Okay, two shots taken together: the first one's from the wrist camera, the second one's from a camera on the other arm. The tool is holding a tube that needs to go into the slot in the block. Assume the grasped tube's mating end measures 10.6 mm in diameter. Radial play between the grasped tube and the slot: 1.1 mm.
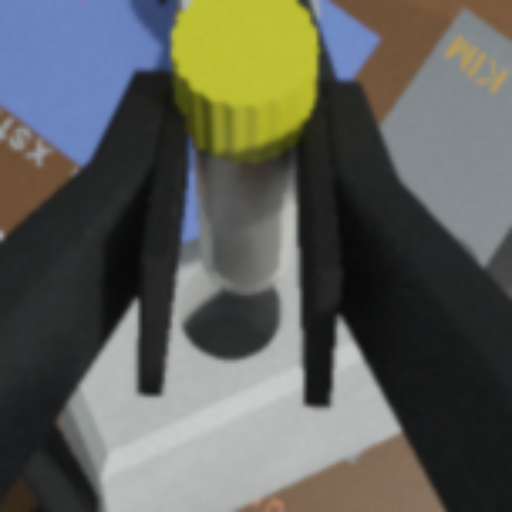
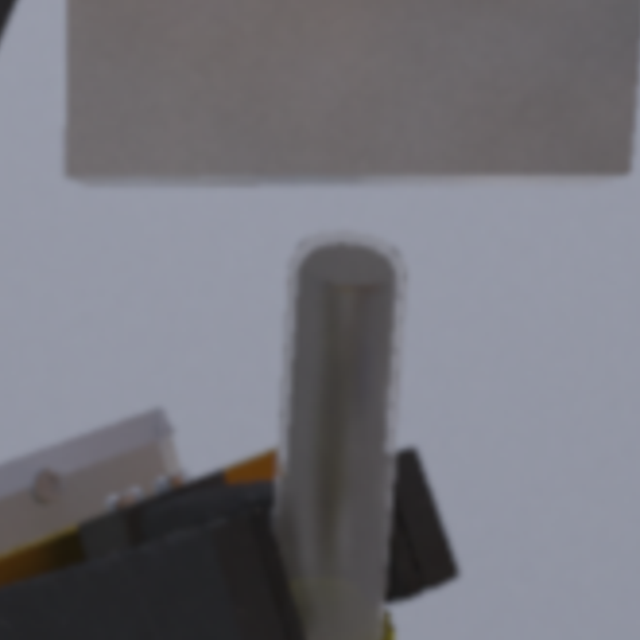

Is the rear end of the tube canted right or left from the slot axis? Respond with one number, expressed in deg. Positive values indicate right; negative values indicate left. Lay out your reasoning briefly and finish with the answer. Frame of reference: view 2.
Tip at (348,257)
30 mm back along its center line: (329,561)
If it were straight, that would be at (334,554)
The difference has a component of 5.3 px left
At about 10.86 px/mm, that's 5.3 / 10.86 = 0.5 mm
Its rear end leans asin(0.5 / 30) = 1° that way, so its tip points right
Answer: -1
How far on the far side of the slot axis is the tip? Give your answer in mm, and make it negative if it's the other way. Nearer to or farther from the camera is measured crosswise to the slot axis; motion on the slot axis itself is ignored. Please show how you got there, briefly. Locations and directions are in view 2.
View 2: tip at (348,257), slot at (321,135)
View 1: tip at (245,254), slot at (229,309)
Let g be the gap along the axis, d the offset away from view 2's camera, and s the offset to the right in view 2
s ≈ 2.9 mm
In view 2 it looks 10.3 mm out along the axis: 0.89 g - 0.45 d = 10.3
In view 1 it looks 1.5 mm across the axis (right is positive): 0.6 d + 0.8 s = 1.5
Solving: g = 10.9 mm, d = -1.4 mm
Answer: -1.4
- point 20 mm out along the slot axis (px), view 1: (233,245)
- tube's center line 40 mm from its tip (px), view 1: (244,85)
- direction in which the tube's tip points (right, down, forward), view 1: [0.06, 0.55, 0.83]
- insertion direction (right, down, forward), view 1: [0.03, 0.53, 0.85]
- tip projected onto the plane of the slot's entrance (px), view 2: (354,144)
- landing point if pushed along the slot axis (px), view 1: (243,288)
